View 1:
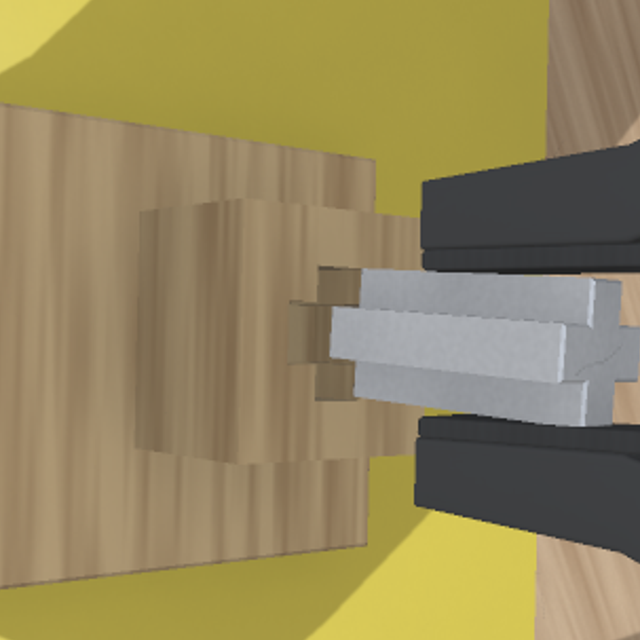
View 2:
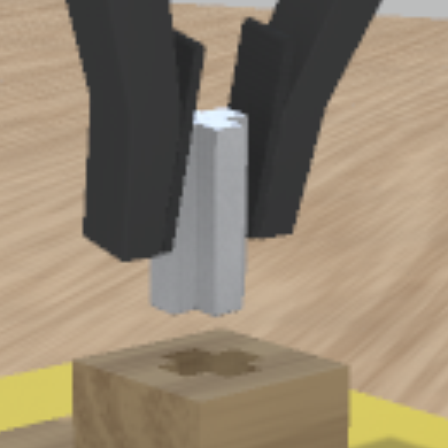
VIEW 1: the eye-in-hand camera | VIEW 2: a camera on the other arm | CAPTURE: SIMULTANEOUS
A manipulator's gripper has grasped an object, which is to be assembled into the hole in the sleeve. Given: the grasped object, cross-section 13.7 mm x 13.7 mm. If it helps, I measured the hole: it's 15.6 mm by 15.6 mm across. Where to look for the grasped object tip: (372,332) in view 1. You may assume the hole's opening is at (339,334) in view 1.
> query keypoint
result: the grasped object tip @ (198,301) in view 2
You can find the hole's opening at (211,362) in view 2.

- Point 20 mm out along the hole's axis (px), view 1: (471,336)
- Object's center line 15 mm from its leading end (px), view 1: (486,343)
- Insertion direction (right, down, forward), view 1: [-0.61, -0.01, 0.79]
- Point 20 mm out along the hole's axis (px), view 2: (210,230)
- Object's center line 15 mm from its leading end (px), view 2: (198,204)
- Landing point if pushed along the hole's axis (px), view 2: (198,358)
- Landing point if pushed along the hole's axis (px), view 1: (318,332)
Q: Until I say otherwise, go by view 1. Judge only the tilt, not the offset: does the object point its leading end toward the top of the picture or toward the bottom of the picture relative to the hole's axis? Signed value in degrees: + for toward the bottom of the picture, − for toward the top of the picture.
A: -3.4
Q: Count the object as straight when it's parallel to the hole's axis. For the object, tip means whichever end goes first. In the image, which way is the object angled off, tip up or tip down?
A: Tip up
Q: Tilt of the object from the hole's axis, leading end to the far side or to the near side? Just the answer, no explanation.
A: Near side
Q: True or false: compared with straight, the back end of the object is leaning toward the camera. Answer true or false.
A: false
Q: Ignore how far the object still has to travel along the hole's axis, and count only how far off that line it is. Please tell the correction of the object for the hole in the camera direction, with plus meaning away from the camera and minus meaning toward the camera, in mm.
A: +3.2 mm
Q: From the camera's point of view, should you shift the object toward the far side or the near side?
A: The far side
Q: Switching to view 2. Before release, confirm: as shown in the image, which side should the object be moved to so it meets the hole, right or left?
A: Right
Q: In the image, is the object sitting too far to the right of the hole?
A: No
